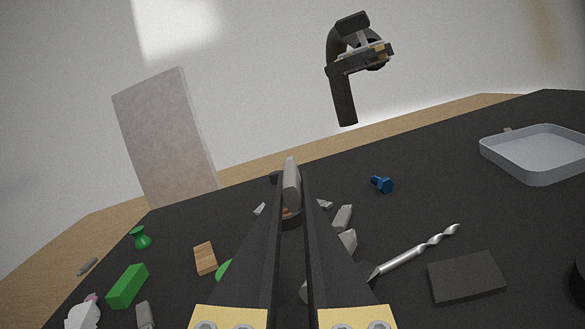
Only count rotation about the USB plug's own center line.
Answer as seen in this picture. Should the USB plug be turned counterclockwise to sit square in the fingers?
No

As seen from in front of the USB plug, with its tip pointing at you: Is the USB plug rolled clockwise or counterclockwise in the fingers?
Clockwise
